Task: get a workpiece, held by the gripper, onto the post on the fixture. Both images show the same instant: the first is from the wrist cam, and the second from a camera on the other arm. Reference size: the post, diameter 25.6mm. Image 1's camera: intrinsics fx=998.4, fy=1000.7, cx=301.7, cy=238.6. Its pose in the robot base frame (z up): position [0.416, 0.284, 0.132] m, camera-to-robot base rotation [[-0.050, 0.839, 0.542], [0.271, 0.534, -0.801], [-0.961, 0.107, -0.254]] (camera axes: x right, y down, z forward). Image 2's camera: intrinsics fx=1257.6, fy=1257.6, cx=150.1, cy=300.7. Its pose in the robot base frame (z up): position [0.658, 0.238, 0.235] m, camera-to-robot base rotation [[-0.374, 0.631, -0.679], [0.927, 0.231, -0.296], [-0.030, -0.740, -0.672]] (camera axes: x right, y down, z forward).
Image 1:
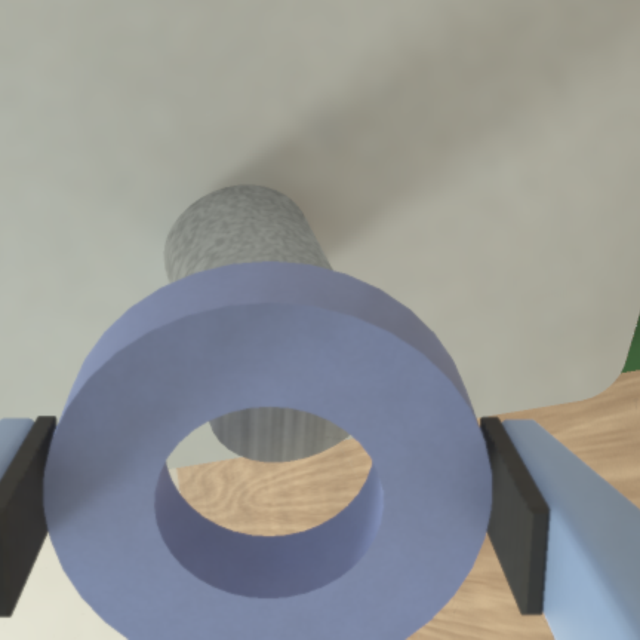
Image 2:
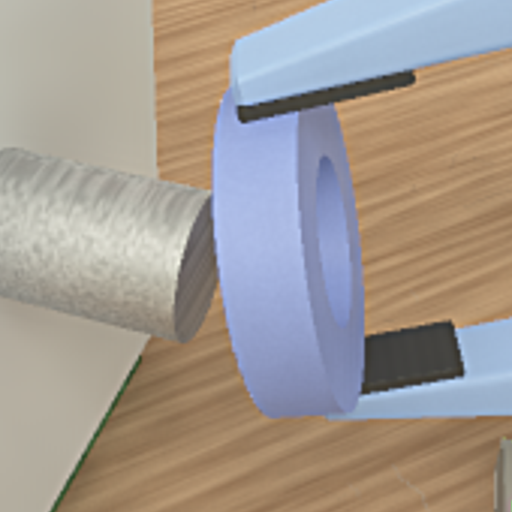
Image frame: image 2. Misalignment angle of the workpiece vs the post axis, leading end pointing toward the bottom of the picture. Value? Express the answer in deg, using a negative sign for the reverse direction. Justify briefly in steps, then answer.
Leading end at [258, 250]
10 mm back along its center line: [320, 243]
If it were straight, that would be at [319, 264]
The difference has a component of 20.6 px toward the top of the picture
At about 6.38 px/mm, that's 20.6 / 6.38 = 3.2 mm
Its back end leans asin(3.2 / 10) = 19° that way, so its leading end points toward the bottom of the picture
Answer: +19
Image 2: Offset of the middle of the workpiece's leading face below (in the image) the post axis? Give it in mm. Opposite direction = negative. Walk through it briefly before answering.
Leading end at [258, 250], post at [201, 268]
Gap along the axis ≈ 9.6 mm
Pushed straight on, it lands at [202, 237]
Its miss has a component of 30.3 px toward the top of the picture
Scale that way ≈ 6.13 px/mm
Offset = 30.3 / 6.13 = 4.9 mm
Answer: -4.9
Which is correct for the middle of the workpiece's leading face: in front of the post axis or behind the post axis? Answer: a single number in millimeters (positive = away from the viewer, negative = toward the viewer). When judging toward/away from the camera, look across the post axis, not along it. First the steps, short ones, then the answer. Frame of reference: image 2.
Image 2: leading end at [258, 250], post at [201, 268]
Image 1: leading end at [269, 449], post at [296, 395]
Let g be the gap along the axis, d the offset away from image 2's camera, and s the offset downward in image 2
s ≈ -4.9 mm
In image 2 it looks 8.2 mm out along the axis: 0.96 g + 0.26 d = 8.2
In image 1 it looks -6.0 mm across the axis (right is positive): 0.87 d + 0.49 s = -6.0
Solving: g = 9.7 mm, d = -4.1 mm
Answer: -4.1
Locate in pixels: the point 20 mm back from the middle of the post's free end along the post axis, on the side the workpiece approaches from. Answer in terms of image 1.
[339, 501]
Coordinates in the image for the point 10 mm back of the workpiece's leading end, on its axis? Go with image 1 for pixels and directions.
[269, 495]
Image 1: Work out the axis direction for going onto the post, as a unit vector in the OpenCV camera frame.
[-0.27, -0.53, 0.80]
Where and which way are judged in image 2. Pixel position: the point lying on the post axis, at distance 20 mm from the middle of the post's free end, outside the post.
[318, 296]
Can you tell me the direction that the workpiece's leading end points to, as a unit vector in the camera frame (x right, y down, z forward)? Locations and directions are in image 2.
[-0.95, 0.10, 0.31]
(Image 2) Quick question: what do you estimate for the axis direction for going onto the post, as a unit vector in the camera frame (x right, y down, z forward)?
[-0.93, -0.23, 0.30]
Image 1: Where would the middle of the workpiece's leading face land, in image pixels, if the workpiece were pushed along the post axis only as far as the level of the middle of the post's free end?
[252, 401]
